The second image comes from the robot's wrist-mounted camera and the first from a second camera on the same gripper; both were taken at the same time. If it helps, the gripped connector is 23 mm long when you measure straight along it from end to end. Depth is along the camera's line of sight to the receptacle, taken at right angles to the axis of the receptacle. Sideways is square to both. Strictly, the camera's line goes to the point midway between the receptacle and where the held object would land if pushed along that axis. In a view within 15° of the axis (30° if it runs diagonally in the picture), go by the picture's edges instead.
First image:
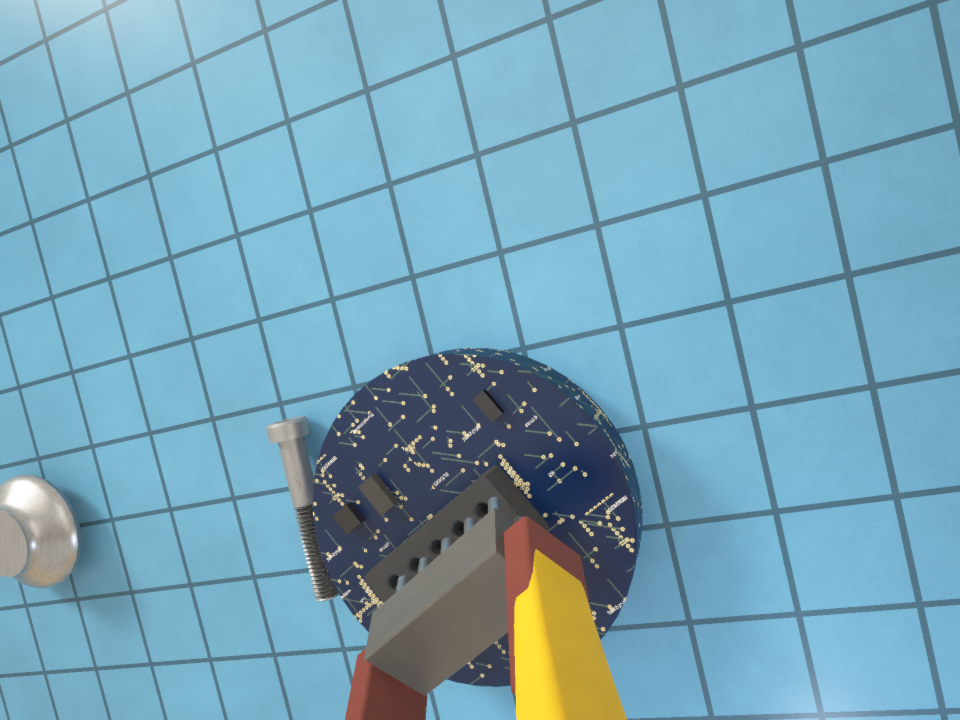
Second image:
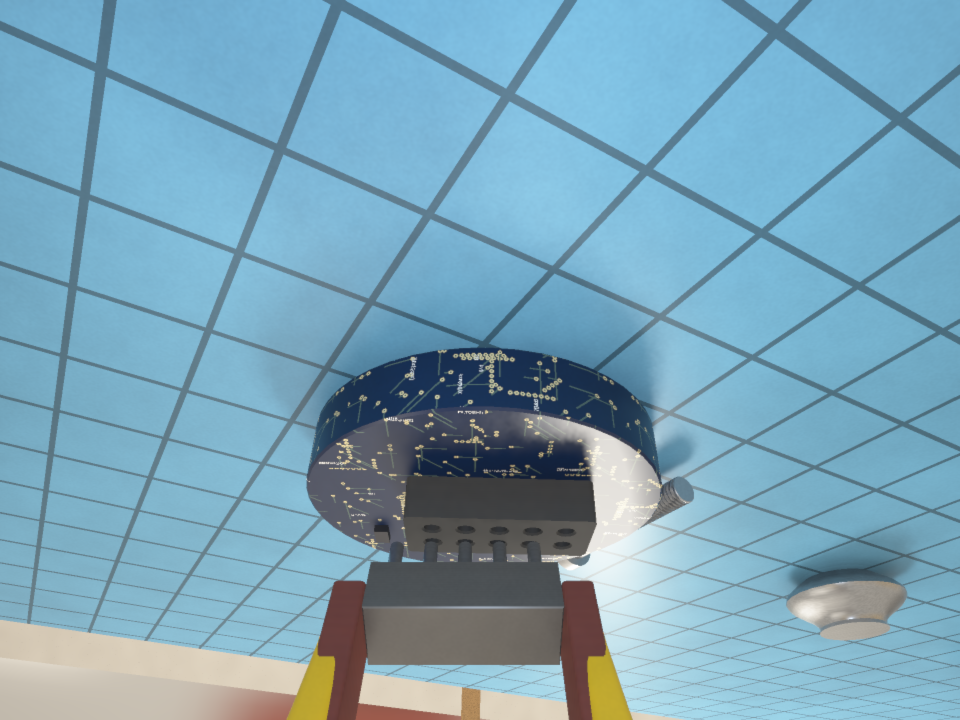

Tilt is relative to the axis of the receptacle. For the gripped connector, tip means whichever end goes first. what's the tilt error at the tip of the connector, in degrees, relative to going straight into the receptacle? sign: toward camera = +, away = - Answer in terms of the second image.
-26.3°
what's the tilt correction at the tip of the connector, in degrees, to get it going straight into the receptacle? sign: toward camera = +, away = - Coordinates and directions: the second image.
+26.3°
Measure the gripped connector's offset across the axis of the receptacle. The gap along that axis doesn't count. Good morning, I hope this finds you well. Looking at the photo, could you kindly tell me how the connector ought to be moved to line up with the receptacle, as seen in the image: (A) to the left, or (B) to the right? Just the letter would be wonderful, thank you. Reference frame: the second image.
B
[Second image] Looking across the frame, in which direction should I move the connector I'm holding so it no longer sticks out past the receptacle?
To the right.
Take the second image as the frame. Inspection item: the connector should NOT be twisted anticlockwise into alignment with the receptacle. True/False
True
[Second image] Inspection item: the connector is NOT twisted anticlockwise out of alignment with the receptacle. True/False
False
